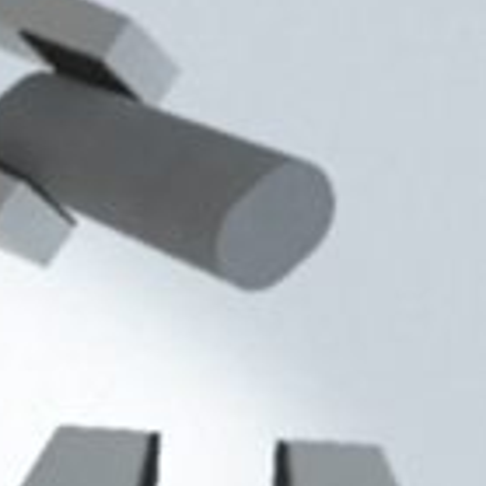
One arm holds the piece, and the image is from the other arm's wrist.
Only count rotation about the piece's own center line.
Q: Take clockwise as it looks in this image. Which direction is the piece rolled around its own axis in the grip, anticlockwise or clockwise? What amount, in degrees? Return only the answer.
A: clockwise, 16°
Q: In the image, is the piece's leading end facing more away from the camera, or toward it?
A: toward
